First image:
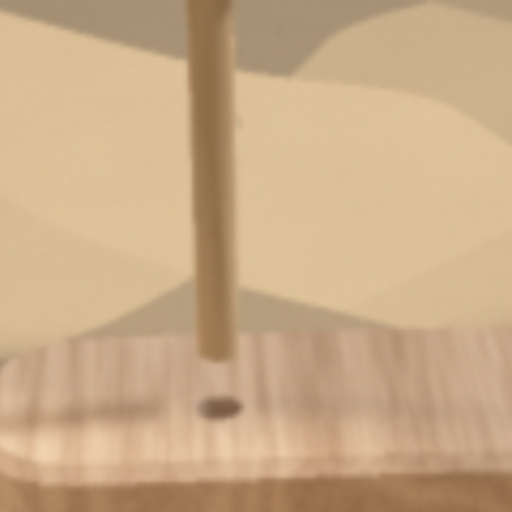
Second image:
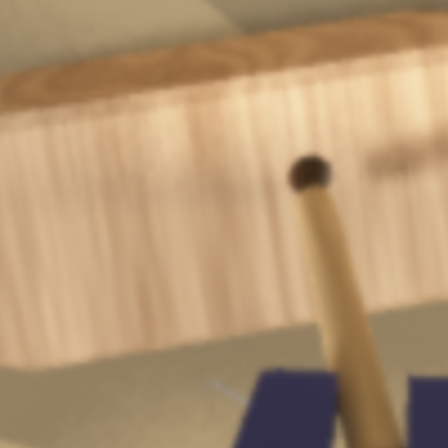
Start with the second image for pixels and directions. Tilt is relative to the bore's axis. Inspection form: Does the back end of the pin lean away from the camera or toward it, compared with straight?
The back end leans 3° toward the camera.
